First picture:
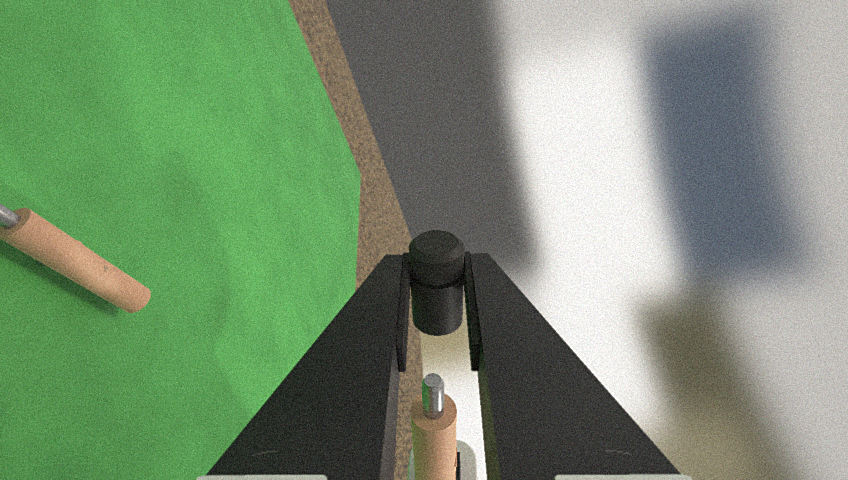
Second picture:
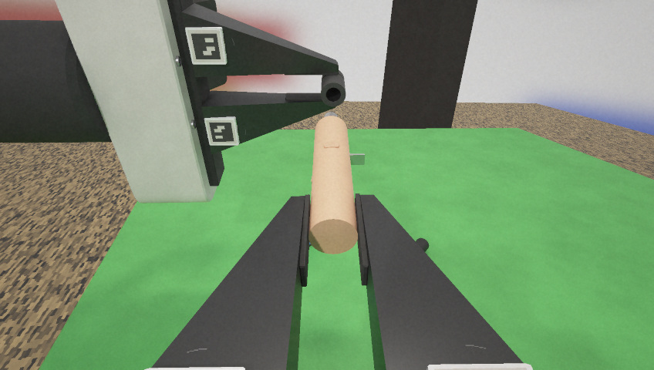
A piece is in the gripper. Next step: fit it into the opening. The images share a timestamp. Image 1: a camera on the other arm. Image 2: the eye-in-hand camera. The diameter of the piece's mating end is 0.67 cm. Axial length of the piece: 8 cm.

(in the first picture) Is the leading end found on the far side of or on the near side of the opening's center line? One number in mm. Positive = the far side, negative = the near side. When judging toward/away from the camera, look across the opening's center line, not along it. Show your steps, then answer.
The first picture: leading end at x=432, y=379, opening at x=437, y=317
The second picture: leading end at x=330, y=116, opening at x=333, y=94
Let g be the gap along the axis, d the offset away from the first picture's camera, and s the offset to the right in the first picture
s ≈ -1.7 mm
In the first picture it looks 17.7 mm out along the axis: 0.73 g - 0.69 d - 0.01 s = 17.7
In the second picture it looks -1.5 mm across the axis (right is positive): 1.0 d + 0.07 s = -1.5
Solving: g = 22.9 mm, d = -1.4 mm
Final answer: -1.4
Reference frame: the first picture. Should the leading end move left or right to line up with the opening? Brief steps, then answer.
Leading end at x=432, y=379, opening at x=437, y=317
Gap along the axis ≈ 23.0 mm
Pushed straight in, it lands at x=431, y=321
Its miss has a component of 6.4 px left
Scale that way ≈ 3.81 px/mm
Offset = 6.4 / 3.81 = 1.7 mm
Final answer: right
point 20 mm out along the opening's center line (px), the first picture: x=438, y=368
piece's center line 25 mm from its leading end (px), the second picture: x=331, y=143
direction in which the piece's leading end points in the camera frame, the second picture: [0.00, -0.60, 0.80]
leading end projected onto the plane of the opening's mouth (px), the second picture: x=330, y=97
